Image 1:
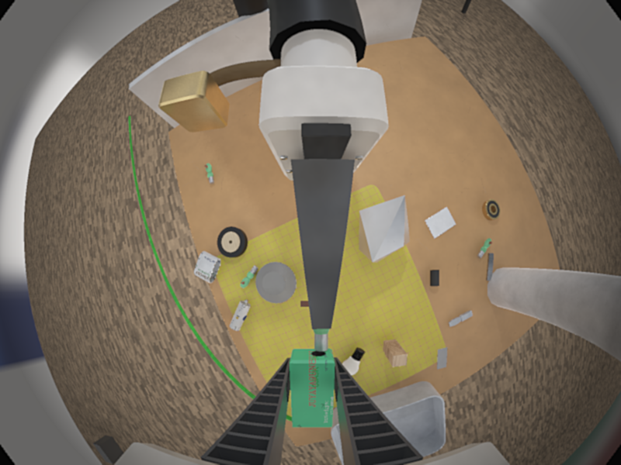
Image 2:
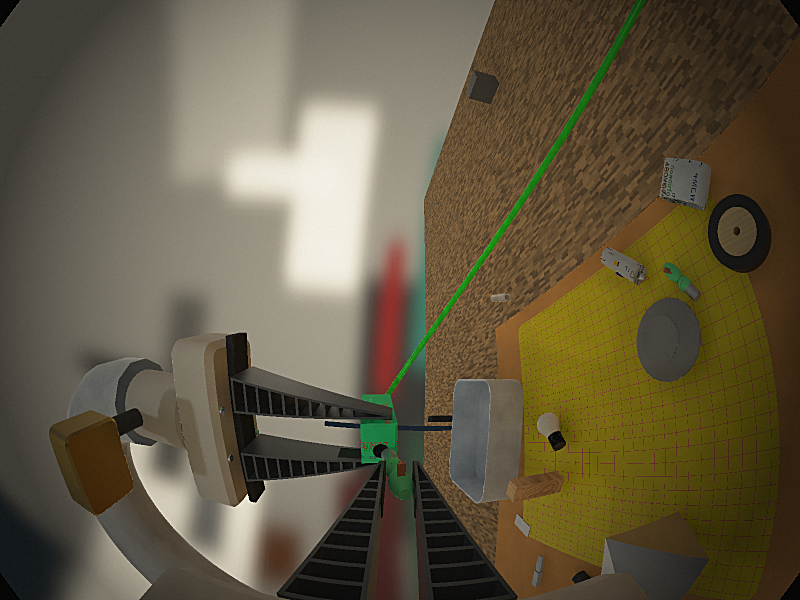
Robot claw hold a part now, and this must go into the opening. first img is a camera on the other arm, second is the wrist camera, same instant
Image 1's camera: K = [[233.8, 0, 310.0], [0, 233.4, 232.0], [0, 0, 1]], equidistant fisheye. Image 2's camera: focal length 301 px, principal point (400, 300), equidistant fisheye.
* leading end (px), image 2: (388, 454)
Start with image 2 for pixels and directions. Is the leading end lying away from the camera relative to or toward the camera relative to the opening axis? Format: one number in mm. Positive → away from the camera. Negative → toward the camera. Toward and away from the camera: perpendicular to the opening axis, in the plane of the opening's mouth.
2.3
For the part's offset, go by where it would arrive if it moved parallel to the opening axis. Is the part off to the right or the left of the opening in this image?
The right
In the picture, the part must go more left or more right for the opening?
More left
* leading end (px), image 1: (321, 349)
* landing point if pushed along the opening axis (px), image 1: (321, 351)
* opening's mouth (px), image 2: (380, 451)
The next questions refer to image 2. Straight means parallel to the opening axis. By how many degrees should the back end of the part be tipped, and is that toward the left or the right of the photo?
7°, toward the left.
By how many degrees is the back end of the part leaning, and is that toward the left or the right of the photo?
7°, toward the right.
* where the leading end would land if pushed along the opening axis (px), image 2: (387, 453)
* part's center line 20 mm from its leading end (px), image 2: (395, 471)
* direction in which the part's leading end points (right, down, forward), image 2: [-0.23, -0.01, 0.97]
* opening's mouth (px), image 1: (318, 353)
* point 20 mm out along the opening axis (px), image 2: (382, 468)
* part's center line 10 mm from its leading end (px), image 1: (321, 335)
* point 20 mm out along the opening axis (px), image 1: (318, 325)
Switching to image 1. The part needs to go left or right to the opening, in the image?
Left
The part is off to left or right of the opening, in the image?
Right
